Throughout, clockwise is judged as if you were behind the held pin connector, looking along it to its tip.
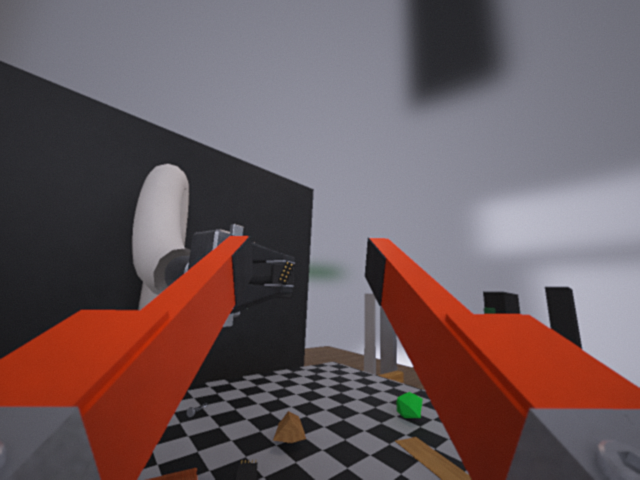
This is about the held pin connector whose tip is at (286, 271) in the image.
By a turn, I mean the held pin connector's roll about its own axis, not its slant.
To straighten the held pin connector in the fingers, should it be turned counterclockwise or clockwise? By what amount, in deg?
clockwise, 19 deg
